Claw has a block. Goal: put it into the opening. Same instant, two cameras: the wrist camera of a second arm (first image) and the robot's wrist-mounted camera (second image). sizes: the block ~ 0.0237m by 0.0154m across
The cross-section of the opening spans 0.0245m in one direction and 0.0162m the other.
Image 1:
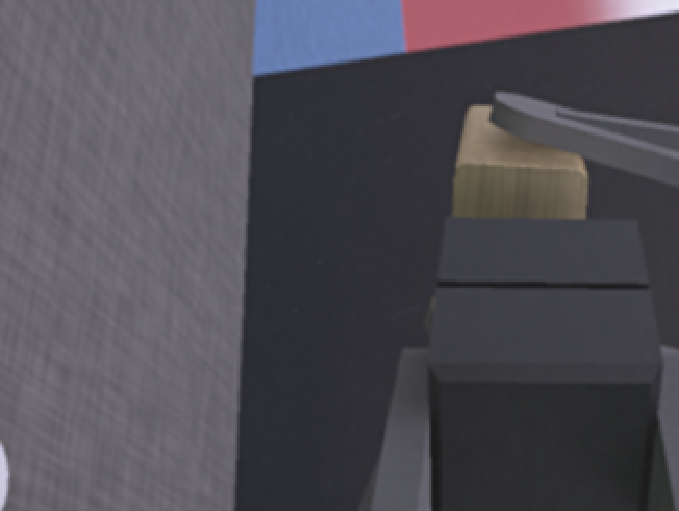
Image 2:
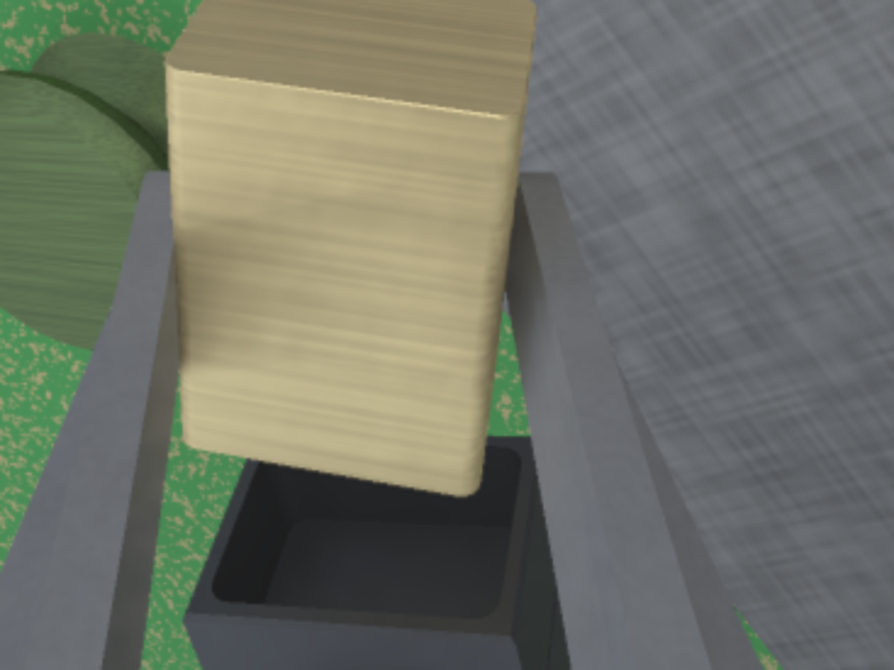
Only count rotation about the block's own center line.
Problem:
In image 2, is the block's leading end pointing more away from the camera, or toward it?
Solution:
away
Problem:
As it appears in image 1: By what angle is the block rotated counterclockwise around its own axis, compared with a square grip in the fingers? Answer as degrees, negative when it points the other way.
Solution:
13
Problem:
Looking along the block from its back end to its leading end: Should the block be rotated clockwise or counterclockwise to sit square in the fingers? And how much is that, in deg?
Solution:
counterclockwise, 13 degrees
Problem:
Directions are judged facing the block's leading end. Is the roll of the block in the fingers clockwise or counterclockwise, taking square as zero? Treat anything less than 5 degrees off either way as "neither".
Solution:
counterclockwise
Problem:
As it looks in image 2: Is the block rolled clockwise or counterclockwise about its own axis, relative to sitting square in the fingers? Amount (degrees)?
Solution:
clockwise, 13 degrees
